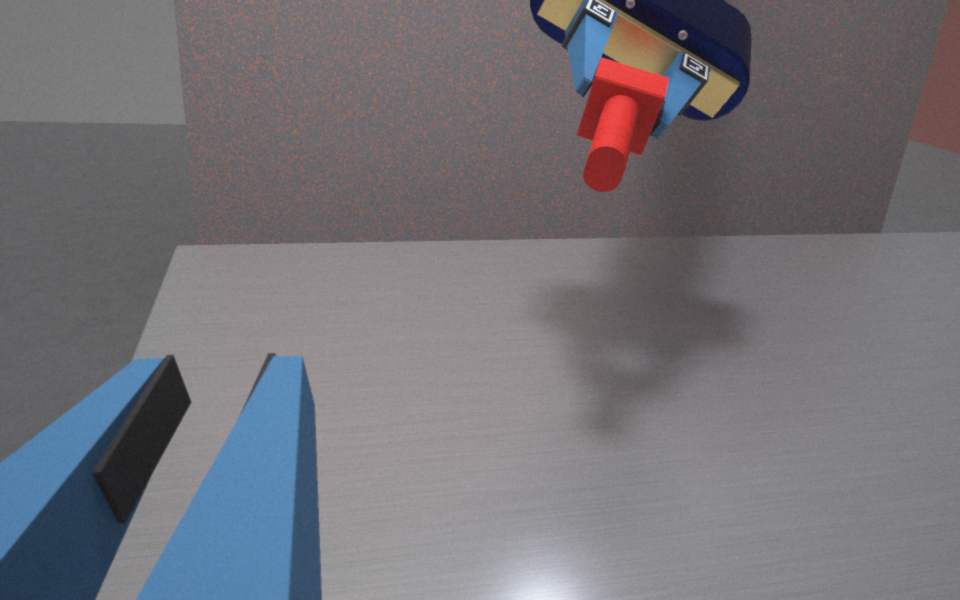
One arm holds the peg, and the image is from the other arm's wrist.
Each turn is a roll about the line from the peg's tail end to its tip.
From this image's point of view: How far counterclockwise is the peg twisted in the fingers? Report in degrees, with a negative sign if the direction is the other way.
14
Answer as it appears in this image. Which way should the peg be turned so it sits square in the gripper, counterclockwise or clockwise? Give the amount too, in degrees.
Clockwise, 14°
